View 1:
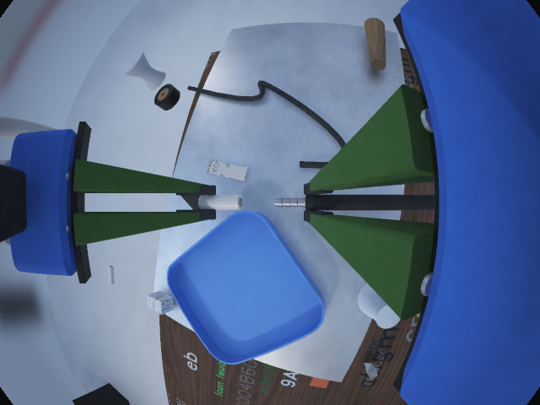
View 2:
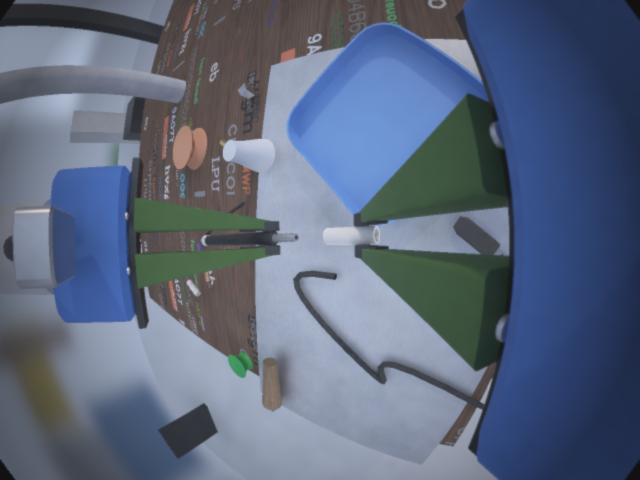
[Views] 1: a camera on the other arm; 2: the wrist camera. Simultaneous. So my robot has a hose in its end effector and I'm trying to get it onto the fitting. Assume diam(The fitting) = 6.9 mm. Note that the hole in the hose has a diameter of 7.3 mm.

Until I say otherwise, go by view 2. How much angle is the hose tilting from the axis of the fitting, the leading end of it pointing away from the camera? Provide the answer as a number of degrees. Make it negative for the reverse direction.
0
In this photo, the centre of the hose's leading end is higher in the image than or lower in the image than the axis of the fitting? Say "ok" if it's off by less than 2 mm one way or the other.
ok
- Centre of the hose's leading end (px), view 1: (240, 202)
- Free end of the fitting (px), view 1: (275, 202)
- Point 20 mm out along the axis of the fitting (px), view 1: (248, 202)
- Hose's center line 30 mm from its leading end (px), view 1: (206, 202)
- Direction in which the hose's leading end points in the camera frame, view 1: [0.97, 0.00, -0.23]
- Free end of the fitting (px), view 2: (296, 237)
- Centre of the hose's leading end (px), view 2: (327, 236)
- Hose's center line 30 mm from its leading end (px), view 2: (370, 235)
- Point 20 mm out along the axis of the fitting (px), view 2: (319, 236)
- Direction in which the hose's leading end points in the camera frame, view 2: [-0.83, 0.02, 0.56]
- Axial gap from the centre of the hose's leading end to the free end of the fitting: 25.9 mm
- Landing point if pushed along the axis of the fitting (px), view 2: (296, 237)
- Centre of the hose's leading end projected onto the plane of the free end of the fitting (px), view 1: (275, 202)
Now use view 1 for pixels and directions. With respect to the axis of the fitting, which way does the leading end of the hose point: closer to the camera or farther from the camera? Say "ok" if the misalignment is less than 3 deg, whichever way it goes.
ok
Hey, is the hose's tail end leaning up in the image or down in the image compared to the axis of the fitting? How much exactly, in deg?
0 deg
